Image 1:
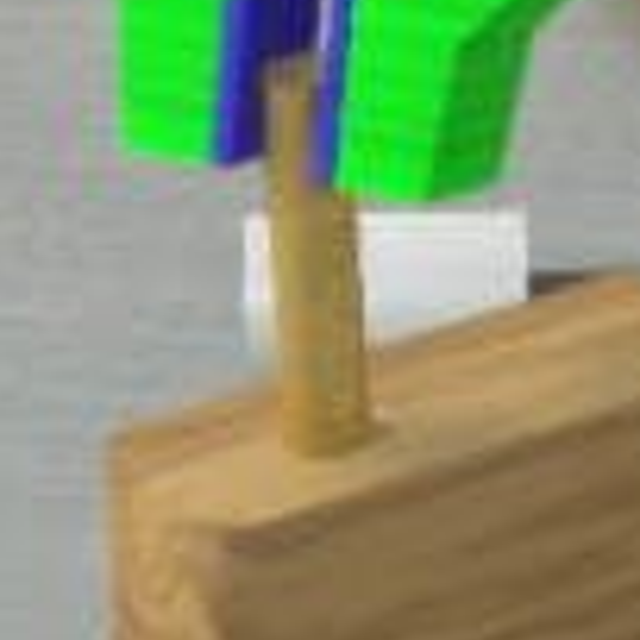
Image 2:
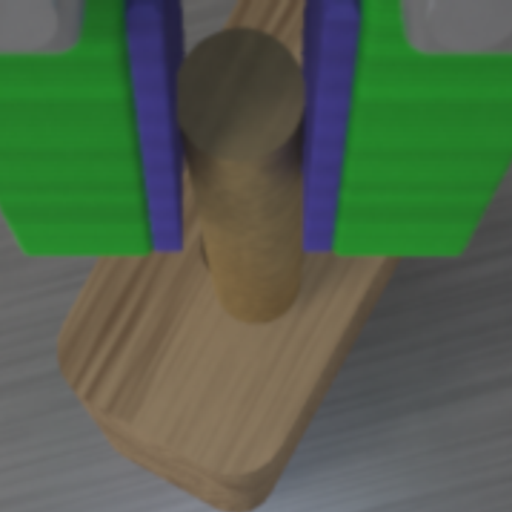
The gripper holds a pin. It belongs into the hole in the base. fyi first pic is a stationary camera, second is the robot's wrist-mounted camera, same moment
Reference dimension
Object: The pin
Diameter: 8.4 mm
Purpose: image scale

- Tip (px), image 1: (326, 440)
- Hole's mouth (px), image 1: (340, 427)
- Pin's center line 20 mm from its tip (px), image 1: (314, 243)
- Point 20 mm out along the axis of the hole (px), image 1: (335, 234)
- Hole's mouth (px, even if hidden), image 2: (253, 241)
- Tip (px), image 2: (257, 279)
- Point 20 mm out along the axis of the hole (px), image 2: (255, 156)
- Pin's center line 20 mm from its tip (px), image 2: (249, 198)
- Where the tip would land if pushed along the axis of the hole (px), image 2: (257, 280)
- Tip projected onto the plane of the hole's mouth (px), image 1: (326, 444)

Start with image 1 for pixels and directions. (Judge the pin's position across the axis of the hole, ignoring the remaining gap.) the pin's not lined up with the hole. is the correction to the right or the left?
to the right

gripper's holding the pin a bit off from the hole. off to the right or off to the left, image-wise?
to the left

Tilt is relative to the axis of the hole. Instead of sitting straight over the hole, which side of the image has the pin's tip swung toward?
Right

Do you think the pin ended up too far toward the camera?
Yes

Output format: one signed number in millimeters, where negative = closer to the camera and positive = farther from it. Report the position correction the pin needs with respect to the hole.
3

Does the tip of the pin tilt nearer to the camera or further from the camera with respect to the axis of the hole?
Nearer

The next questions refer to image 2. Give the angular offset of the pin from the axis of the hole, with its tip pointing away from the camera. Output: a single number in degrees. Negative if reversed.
-1
